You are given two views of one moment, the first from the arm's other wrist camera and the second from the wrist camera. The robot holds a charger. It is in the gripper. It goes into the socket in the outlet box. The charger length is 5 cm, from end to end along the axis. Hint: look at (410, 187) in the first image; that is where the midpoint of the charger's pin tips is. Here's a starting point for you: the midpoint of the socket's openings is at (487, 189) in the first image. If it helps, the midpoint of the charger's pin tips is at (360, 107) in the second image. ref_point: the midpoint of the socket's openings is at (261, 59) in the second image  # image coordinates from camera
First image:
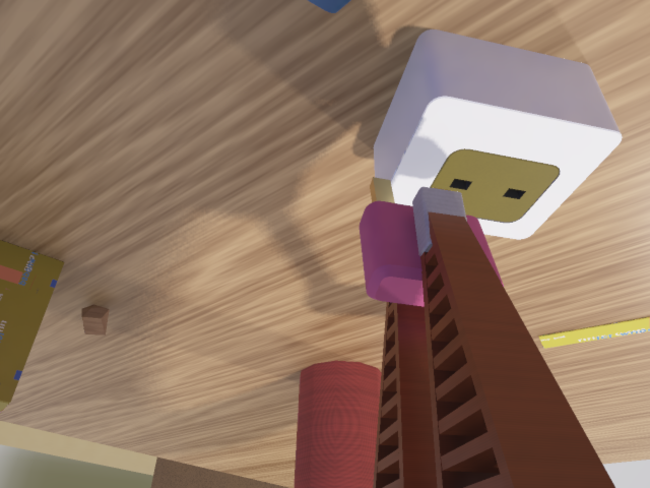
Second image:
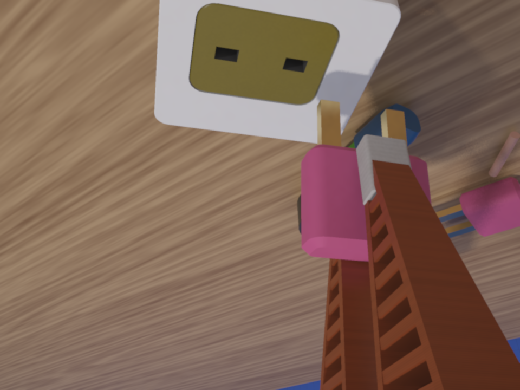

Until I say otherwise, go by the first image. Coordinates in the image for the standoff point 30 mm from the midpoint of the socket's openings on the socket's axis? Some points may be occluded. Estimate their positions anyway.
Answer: (502, 254)
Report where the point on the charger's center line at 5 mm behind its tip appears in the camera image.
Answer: (412, 196)
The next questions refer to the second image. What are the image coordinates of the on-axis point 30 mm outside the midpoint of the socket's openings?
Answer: (263, 131)
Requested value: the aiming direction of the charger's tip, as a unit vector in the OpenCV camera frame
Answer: [0.02, -0.92, 0.38]
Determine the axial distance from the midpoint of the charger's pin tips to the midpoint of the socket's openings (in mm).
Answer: 10
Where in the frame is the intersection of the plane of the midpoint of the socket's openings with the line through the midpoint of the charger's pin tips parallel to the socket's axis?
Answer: (356, 85)
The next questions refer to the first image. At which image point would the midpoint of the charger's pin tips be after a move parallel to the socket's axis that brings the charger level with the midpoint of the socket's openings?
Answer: (407, 166)
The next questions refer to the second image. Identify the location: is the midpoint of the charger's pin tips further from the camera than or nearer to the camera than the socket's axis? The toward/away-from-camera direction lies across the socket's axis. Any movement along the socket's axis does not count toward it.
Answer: further
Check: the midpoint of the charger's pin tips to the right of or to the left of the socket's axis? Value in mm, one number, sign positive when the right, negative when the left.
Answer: +30
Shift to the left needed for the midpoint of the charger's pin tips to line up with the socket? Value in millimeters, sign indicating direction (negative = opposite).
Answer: +30
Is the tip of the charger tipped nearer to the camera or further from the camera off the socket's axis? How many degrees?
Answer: 11° nearer
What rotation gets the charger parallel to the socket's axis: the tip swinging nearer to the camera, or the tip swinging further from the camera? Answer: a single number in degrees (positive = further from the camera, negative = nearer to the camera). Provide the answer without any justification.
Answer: +11
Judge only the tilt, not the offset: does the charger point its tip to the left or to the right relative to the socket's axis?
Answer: right
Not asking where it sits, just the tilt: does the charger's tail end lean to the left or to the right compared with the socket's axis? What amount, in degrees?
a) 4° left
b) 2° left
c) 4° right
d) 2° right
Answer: a
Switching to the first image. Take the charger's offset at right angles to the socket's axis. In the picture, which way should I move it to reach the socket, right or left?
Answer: right
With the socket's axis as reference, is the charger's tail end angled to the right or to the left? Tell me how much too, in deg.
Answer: 6° right
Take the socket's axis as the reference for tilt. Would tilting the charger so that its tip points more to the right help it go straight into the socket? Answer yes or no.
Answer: yes
